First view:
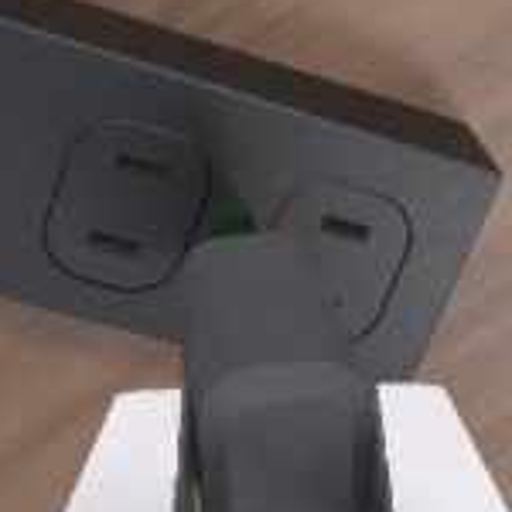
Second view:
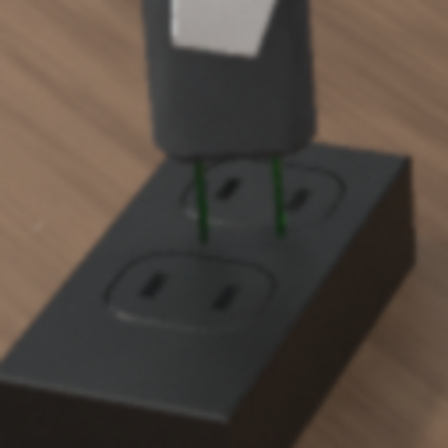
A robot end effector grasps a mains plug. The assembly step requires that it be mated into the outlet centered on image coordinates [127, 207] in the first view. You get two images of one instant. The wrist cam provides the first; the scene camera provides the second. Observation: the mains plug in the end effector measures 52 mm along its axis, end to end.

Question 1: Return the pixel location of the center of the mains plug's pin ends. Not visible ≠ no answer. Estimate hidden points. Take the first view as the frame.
[232, 257]
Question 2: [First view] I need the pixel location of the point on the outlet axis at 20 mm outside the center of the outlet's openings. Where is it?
[125, 275]
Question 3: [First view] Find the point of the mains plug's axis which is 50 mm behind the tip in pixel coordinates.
[289, 479]
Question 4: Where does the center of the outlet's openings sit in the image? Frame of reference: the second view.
[190, 291]
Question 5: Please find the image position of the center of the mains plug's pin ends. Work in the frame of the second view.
[242, 233]
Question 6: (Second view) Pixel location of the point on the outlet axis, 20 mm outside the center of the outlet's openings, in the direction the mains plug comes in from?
[181, 183]
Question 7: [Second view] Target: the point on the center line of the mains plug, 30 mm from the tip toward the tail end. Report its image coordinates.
[230, 68]
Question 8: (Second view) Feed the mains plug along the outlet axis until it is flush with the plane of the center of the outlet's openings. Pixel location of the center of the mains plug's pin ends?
[243, 240]
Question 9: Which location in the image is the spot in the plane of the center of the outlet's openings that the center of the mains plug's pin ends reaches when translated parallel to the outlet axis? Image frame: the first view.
[232, 253]
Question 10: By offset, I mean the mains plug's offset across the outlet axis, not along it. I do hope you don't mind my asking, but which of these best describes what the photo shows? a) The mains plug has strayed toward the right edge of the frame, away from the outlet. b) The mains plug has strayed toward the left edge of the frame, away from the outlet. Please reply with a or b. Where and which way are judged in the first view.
a
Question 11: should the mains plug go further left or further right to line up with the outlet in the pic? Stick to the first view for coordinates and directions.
further left
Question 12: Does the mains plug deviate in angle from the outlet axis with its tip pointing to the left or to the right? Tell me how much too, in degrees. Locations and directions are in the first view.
Left, 3 degrees
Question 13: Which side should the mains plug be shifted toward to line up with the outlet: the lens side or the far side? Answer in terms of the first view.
the lens side
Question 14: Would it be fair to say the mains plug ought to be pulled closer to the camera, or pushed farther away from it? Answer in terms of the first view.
pulled
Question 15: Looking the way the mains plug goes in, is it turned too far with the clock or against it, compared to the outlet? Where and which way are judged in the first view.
Against it
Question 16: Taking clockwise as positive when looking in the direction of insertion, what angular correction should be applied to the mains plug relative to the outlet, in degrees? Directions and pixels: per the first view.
23°
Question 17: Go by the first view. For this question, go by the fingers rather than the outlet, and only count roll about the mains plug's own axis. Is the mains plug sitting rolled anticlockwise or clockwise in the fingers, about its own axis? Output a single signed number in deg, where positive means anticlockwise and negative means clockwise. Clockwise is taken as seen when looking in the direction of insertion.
1
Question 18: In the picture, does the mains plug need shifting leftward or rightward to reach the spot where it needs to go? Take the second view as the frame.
It needs shifting leftward.
